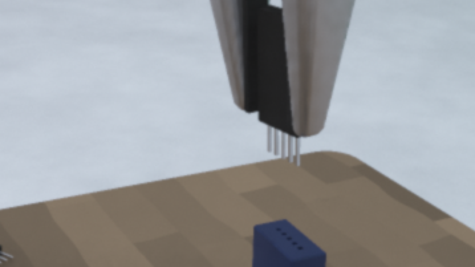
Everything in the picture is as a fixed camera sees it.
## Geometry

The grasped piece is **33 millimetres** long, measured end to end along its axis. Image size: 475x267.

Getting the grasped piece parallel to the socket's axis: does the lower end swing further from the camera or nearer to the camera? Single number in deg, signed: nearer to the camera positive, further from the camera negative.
-0.6

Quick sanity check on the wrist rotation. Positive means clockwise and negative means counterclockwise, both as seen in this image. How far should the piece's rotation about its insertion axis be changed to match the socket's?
8.5°

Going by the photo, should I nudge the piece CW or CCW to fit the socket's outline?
Nudge it 8.5° CW.
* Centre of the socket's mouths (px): (289,238)
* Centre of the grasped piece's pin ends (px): (283,158)
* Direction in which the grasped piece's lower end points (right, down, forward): [0.00, 0.94, 0.34]
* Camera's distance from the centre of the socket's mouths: 22.9 cm
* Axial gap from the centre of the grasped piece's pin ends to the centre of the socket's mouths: 19 mm
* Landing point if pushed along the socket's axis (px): (280,235)
